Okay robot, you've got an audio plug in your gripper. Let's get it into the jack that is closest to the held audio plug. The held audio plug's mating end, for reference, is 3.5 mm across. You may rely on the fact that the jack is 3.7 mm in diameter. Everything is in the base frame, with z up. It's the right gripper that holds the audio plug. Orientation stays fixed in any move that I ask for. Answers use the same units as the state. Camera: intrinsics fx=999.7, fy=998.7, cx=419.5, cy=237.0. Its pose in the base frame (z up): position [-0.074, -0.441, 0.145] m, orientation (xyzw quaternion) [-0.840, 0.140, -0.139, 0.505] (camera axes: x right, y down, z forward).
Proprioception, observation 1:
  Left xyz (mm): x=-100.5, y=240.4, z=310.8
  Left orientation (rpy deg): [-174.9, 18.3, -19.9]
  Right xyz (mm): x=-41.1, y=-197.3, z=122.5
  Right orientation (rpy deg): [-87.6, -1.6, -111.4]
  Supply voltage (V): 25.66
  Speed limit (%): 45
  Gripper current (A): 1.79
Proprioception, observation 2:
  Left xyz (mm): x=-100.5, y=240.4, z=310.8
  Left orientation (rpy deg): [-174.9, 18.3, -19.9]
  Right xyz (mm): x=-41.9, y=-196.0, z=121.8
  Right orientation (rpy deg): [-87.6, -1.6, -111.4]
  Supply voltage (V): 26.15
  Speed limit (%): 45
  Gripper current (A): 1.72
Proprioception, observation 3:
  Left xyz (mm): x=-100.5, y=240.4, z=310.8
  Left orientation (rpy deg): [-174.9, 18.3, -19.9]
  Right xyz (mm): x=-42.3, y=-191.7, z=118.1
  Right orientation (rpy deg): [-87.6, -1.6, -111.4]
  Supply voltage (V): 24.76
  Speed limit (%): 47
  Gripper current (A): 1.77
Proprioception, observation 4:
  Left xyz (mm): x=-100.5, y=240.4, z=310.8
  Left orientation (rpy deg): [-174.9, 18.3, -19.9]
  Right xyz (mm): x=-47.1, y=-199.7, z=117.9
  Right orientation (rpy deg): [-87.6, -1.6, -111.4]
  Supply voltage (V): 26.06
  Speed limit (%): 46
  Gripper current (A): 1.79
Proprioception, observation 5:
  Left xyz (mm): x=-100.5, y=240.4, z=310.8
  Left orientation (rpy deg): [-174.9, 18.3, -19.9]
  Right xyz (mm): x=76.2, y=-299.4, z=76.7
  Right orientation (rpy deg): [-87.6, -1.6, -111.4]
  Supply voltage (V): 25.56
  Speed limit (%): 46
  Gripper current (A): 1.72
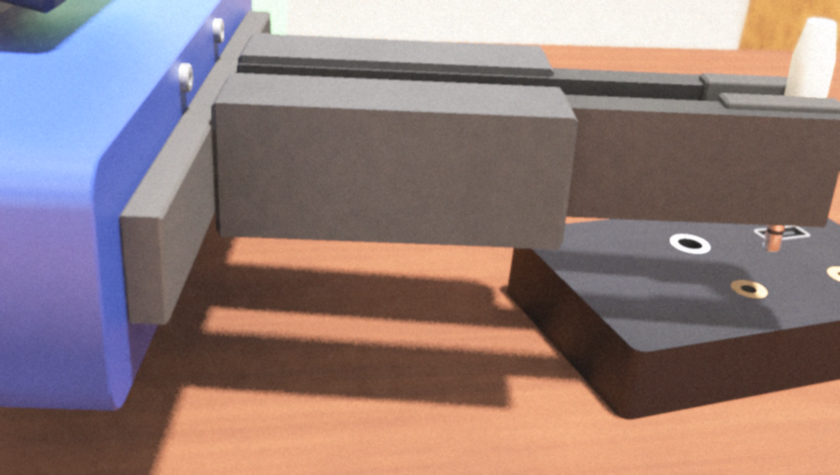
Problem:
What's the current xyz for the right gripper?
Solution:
x=76.2, y=-299.4, z=76.7
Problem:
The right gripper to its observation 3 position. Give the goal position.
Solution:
x=-42.3, y=-191.7, z=118.1
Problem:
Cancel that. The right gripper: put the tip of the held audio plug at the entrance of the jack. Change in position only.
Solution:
x=1.8, y=4.8, z=-12.5
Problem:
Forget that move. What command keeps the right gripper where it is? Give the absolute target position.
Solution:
x=76.2, y=-299.4, z=76.7
